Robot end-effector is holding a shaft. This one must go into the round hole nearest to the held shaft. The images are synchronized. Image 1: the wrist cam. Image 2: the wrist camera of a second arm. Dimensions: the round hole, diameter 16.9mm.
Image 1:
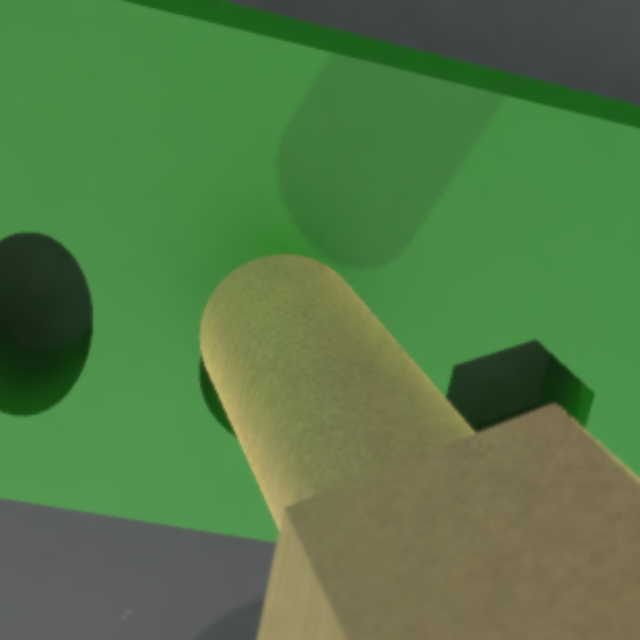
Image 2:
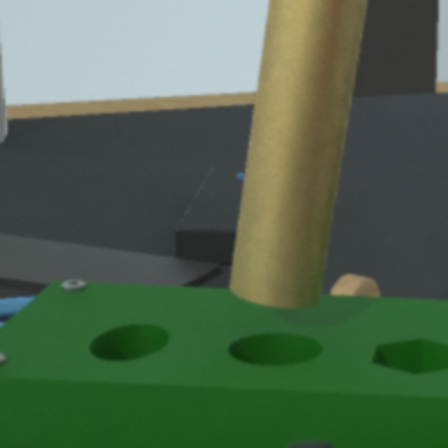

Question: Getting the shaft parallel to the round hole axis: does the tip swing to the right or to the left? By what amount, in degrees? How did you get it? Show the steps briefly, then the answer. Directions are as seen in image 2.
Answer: Tip at [275, 293]
30 mm back along its center line: [298, 134]
If it were straight, that would be at [273, 132]
The difference has a component of 25.3 px to the right
At about 5.78 px/mm, that's 25.3 / 5.78 = 4.4 mm
Its rear end leans asin(4.4 / 30) = 8° that way, so its tip points to the left
Final answer: Right, 8 degrees

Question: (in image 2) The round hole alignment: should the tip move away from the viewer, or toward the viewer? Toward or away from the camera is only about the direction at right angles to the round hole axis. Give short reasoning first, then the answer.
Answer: Image 2: tip at [275, 293], round hole at [275, 348]
Image 1: tip at [283, 336], round hole at [280, 374]
Let g be the gap along the axis, d the offset away from image 2's camera, and s the offset to the right in image 2
s ≈ 0.0 mm
In image 2 it looks 10.4 mm out along the axis: 0.94 g + 0.35 d = 10.4
In image 1 it looks -3.8 mm out along the axis: 0.31 g - 0.95 d + 0.09 s = -3.8
Solving: g = 8.5 mm, d = 6.8 mm
Final answer: Toward

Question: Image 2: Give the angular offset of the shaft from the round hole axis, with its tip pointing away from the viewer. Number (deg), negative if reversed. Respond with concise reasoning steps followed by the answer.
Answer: Tip at [275, 293]
30 mm back along its center line: [298, 134]
If it were straight, that would be at [273, 132]
The difference has a component of 0.4 px away from the viewer
At about 1.1 px/mm, that's 0.4 / 1.1 = 0.4 mm
Its rear end leans asin(0.4 / 30) = 1° that way, so its tip points toward the viewer
Final answer: -1
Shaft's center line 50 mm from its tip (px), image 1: [409, 534]
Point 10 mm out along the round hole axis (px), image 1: [283, 406]
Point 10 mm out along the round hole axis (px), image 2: [275, 296]
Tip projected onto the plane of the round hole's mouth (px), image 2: [275, 336]
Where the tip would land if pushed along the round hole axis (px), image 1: [281, 312]
